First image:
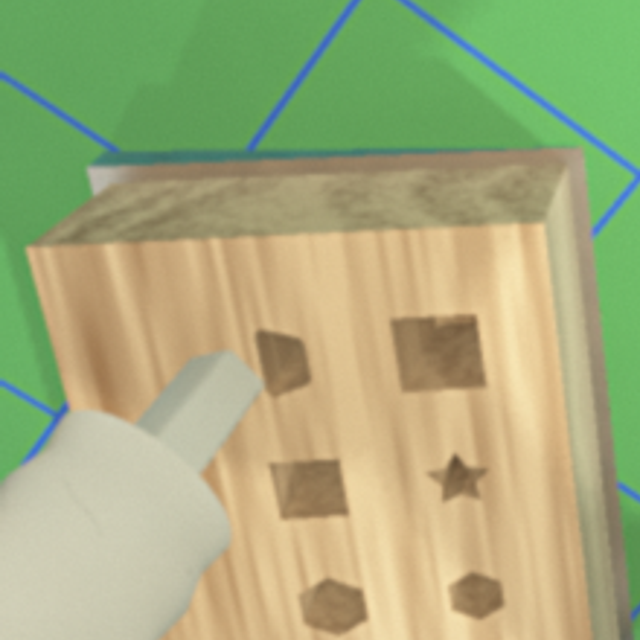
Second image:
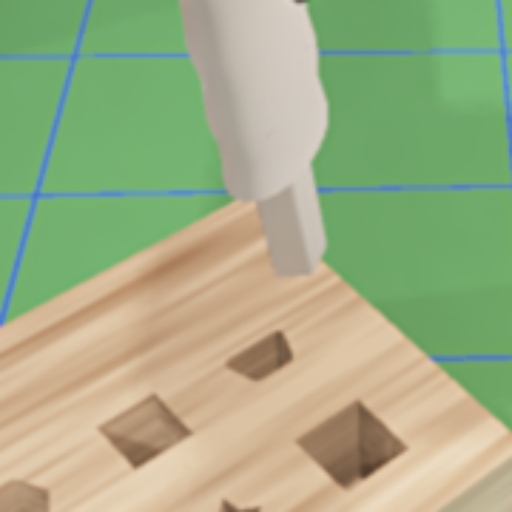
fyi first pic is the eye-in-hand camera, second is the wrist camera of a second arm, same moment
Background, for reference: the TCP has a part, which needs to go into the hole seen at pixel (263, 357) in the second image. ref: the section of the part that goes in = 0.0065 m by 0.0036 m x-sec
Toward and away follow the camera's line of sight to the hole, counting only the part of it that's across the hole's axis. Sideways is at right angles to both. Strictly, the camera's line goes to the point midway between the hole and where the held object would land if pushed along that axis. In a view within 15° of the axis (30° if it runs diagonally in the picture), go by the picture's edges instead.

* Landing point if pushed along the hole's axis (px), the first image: (281, 312)
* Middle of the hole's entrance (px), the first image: (284, 362)
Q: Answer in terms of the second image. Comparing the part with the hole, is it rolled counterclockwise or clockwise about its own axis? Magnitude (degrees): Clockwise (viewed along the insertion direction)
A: Counterclockwise, 32°
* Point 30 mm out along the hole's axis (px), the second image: (235, 133)
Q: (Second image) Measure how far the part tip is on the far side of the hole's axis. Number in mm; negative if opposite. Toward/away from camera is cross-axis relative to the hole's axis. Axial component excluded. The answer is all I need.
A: 2.4
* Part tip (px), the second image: (302, 257)
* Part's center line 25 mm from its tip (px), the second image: (254, 41)
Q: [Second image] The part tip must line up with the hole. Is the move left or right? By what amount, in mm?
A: Left, 4.8 mm
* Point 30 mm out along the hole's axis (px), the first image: (144, 560)
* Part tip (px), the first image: (233, 375)
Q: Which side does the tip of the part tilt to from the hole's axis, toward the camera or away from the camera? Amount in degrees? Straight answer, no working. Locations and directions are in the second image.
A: Toward, 1°
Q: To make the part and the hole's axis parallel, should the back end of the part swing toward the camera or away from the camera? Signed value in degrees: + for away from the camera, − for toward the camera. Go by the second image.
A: -1
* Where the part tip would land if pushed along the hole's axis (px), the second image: (308, 336)
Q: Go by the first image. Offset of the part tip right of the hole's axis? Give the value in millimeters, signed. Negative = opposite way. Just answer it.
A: -2.9
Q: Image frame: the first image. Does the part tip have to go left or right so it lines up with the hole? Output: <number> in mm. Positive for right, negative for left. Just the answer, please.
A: 2.9
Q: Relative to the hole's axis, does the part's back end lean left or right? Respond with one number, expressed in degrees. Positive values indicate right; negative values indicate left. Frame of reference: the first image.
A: -1
